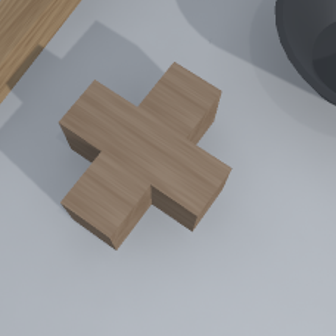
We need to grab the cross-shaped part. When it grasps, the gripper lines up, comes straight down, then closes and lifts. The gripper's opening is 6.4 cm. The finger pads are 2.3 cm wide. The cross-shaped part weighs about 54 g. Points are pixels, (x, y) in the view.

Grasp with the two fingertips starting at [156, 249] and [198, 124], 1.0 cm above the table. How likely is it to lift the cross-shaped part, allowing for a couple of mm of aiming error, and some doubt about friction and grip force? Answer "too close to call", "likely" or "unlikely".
unlikely
